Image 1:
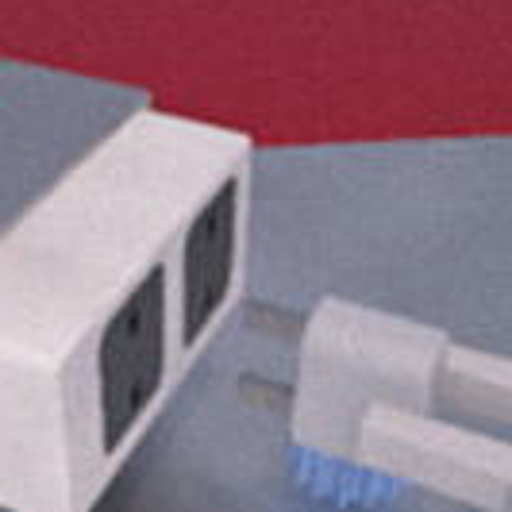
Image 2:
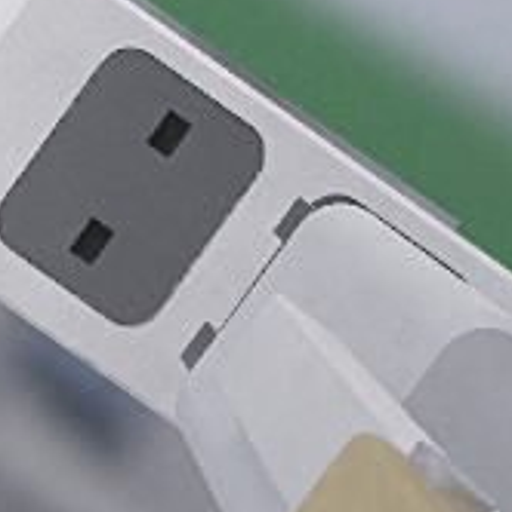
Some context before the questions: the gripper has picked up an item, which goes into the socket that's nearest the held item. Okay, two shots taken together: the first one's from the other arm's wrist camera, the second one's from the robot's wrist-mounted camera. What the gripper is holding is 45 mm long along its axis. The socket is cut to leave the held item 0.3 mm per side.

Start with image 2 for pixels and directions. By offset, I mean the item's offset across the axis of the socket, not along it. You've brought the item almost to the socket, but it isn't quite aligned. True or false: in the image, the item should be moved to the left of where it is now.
True

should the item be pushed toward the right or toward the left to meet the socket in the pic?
toward the left

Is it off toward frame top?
No
